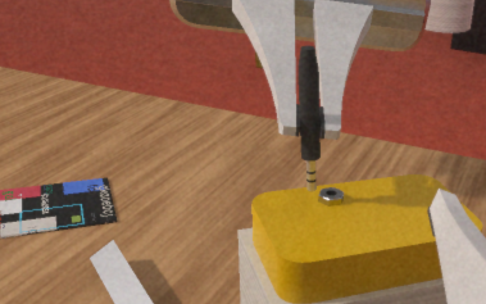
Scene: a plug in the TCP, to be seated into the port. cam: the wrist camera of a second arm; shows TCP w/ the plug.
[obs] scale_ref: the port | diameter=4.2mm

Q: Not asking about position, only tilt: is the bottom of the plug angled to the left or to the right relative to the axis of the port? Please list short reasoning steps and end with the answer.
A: Bottom at (311,190)
50 mm back along its center line: (308,58)
If it were straight, that would be at (316,56)
The difference has a component of 7.7 px to the left
At about 3.06 px/mm, that's 7.7 / 3.06 = 2.5 mm
Its upper end leans asin(2.5 / 50) = 3° that way, so its bottom points to the right
Answer: right
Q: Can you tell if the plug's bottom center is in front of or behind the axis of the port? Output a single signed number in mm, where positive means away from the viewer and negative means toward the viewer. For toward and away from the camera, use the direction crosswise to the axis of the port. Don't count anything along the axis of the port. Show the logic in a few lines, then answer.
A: Bottom at (311,190), port at (331,193)
Gap along the axis ≈ 2.1 mm
Pushed straight in, it lands at (311,195)
Its miss has a component of 2.9 px toward the viewer
Scale that way ≈ 1.26 px/mm
Offset = 2.9 / 1.26 = 2.3 mm
Answer: -2.3
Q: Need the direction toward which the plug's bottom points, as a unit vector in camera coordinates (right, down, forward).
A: [-0.03, 0.82, 0.57]
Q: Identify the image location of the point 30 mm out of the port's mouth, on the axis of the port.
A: (335,118)
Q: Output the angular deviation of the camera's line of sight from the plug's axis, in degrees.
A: 59
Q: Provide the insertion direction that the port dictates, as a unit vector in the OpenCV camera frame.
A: [-0.08, 0.85, 0.51]
